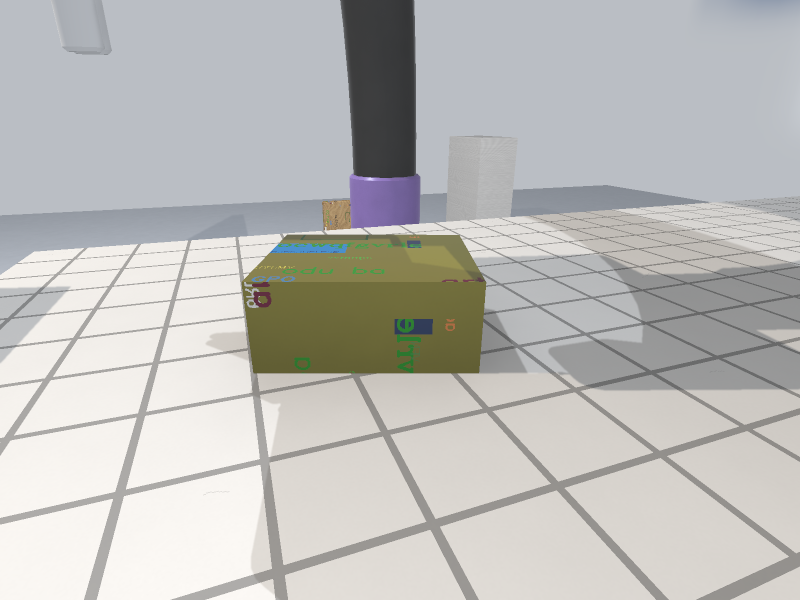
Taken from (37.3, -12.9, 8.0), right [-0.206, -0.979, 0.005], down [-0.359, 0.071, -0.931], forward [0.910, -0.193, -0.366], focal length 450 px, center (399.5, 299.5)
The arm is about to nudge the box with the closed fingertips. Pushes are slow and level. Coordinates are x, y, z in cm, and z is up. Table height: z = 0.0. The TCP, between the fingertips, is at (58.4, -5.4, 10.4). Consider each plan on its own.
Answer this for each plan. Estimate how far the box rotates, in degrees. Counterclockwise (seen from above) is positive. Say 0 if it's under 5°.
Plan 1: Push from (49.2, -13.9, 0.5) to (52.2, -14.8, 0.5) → 0
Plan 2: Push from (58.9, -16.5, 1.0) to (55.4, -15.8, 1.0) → 0
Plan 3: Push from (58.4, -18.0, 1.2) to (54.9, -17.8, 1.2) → -19
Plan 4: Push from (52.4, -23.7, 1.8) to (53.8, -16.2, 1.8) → 0
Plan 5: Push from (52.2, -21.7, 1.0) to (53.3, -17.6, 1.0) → 0
